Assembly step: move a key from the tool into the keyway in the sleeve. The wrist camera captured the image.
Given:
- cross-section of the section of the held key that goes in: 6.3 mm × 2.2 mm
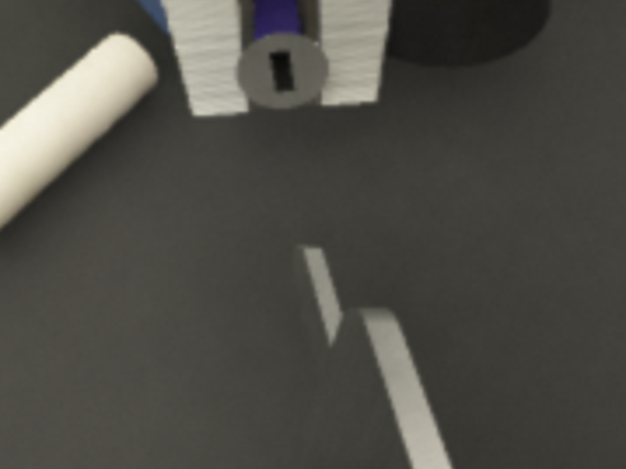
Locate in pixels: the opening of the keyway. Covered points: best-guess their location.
(282, 71)
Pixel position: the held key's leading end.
(302, 251)
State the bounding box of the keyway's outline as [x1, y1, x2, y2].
[269, 49, 295, 93]
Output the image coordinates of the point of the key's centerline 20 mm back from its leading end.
(337, 379)
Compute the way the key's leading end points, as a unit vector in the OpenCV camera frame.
[-0.10, -0.60, 0.79]
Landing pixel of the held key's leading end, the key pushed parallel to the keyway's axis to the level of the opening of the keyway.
(290, 131)
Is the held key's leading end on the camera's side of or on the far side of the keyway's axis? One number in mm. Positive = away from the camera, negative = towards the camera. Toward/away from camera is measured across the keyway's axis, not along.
+10
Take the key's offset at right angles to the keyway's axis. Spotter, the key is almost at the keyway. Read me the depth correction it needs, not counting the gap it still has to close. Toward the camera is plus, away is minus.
+10 mm
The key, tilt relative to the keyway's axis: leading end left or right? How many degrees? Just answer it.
7° left
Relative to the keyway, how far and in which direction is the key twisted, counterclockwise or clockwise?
It's twisted 19° clockwise.
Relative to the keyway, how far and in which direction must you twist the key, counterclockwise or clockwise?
Twist it 19° counterclockwise.
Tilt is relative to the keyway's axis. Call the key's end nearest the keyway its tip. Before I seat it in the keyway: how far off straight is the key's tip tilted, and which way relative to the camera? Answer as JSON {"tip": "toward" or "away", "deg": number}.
{"tip": "away", "deg": 4}
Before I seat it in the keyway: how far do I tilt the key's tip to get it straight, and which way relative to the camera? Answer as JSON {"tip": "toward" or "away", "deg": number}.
{"tip": "toward", "deg": 4}
